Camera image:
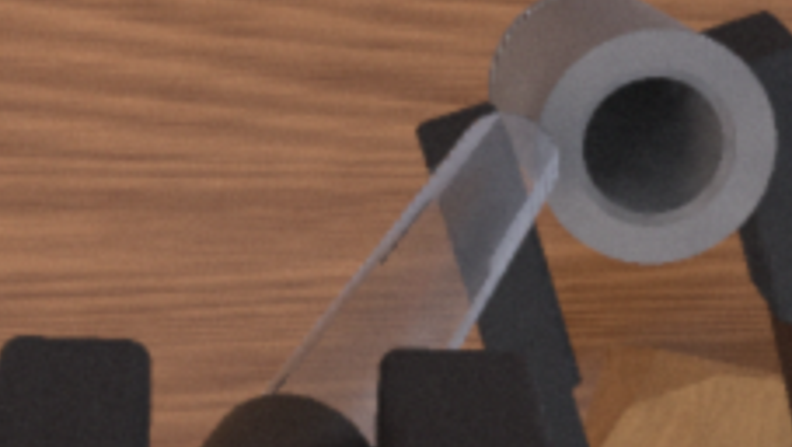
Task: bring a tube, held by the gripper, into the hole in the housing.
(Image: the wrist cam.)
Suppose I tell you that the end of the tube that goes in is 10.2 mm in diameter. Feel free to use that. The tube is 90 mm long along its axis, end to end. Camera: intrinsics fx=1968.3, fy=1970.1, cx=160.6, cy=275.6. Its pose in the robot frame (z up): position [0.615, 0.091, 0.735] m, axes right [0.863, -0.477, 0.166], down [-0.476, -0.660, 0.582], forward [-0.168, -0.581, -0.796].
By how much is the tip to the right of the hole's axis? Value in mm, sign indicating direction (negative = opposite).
-14
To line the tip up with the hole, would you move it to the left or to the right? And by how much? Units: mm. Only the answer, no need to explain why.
Right, 14 mm
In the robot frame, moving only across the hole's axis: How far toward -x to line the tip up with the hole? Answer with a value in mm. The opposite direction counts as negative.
-13
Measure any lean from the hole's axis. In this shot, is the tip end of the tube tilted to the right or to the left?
It's tilted to the right.
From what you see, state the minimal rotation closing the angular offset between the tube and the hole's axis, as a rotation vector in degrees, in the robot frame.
[3, 16, -8]
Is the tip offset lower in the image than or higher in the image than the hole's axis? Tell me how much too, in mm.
Lower, 1 mm
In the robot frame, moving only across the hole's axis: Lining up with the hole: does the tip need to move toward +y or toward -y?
-y
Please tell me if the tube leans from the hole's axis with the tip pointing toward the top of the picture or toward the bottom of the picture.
Up
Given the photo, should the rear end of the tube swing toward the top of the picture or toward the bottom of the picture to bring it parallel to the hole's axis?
Up
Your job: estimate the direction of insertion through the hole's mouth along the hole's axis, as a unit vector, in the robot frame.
[0.00, -0.44, -0.90]
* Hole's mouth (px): [654, 147]
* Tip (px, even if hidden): [509, 160]
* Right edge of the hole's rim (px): [725, 148]
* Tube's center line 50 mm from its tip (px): [384, 343]
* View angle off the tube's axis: 20°
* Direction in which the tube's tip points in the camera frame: [0.34, -0.33, 0.88]
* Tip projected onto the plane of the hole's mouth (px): [507, 157]
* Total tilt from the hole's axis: 18°
